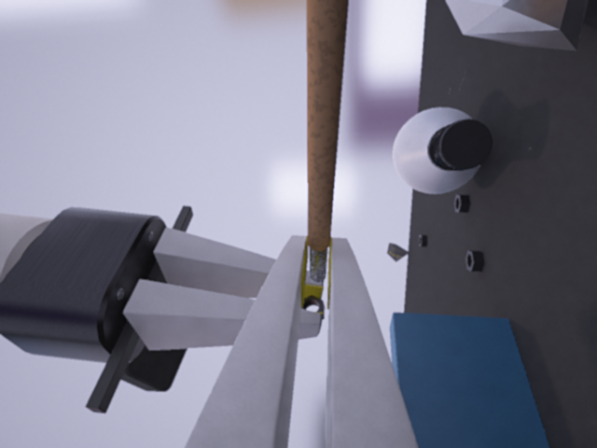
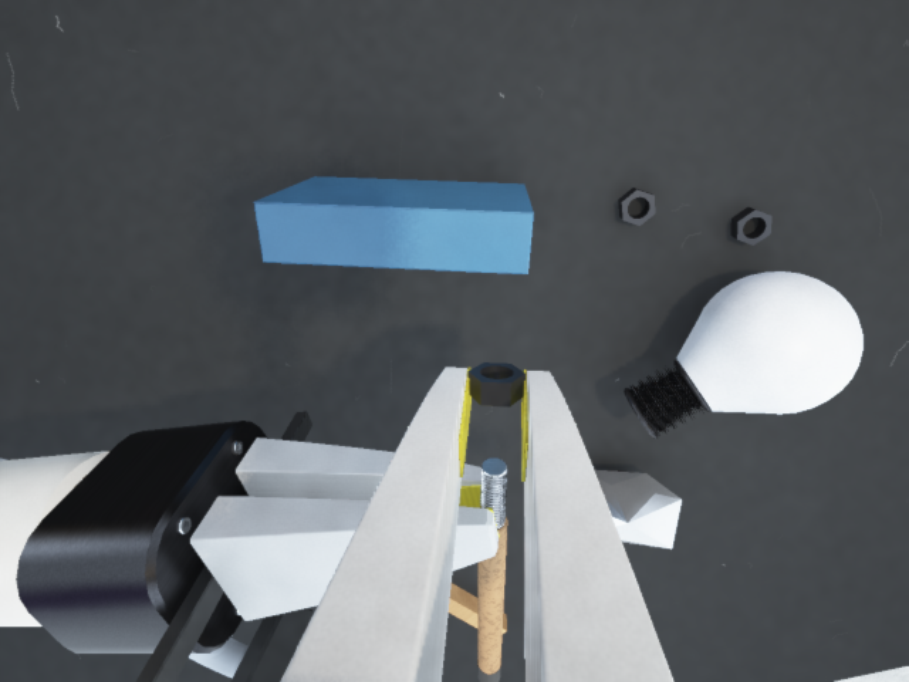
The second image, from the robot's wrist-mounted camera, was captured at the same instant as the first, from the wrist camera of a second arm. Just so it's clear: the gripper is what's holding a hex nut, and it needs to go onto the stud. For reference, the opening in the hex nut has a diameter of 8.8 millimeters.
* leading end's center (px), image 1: (310, 306)
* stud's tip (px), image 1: (317, 275)
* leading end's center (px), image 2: (496, 396)
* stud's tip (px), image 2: (494, 466)
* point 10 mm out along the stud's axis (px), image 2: (495, 441)
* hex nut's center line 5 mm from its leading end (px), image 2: (496, 378)
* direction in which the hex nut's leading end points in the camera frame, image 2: [0.00, 0.94, 0.34]
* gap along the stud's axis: 29 mm
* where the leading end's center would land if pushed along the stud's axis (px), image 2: (494, 474)
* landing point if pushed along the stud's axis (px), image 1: (310, 275)

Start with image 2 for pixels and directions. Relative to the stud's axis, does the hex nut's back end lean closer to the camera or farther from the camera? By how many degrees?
11° farther

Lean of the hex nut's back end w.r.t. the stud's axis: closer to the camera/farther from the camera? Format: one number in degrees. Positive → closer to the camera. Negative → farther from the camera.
-11

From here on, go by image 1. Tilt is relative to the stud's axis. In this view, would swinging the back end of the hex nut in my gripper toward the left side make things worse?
No

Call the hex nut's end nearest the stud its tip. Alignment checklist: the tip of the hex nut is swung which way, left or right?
left

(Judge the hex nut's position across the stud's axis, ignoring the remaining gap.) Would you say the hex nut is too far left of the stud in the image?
Yes

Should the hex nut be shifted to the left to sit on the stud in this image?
No
